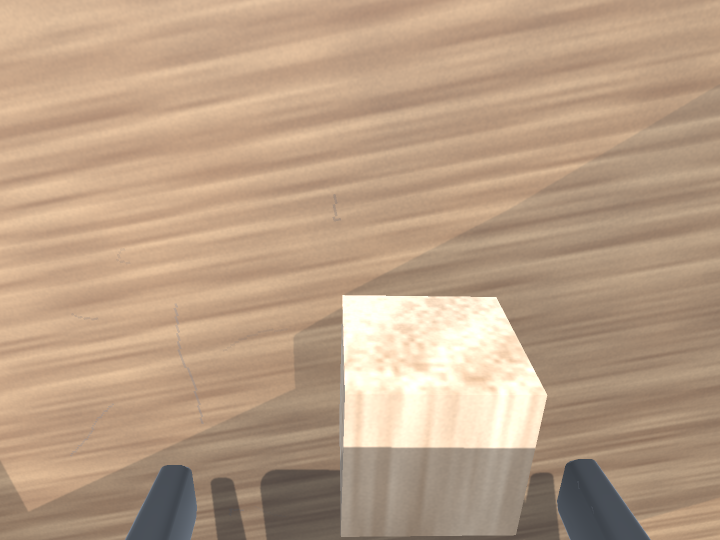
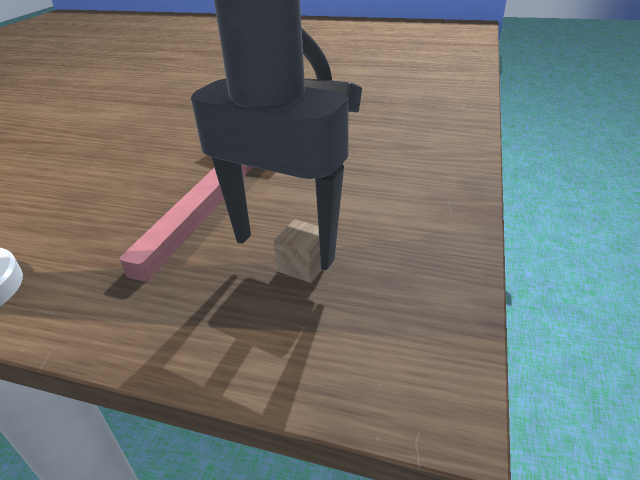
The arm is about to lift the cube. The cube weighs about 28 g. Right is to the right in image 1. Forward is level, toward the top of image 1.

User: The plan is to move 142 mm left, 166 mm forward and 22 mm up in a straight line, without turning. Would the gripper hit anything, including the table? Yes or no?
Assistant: Yes
